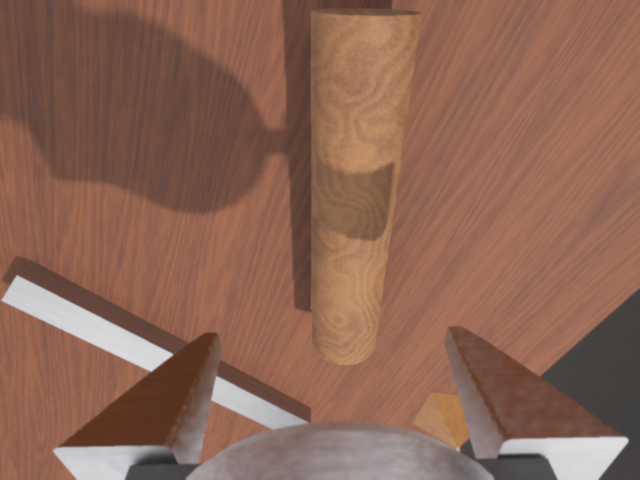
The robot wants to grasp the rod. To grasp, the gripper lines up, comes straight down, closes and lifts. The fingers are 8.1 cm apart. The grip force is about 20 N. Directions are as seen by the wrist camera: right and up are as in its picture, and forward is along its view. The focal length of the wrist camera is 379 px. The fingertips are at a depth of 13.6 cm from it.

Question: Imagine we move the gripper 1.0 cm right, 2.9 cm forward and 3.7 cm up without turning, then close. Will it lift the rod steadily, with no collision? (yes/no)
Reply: no
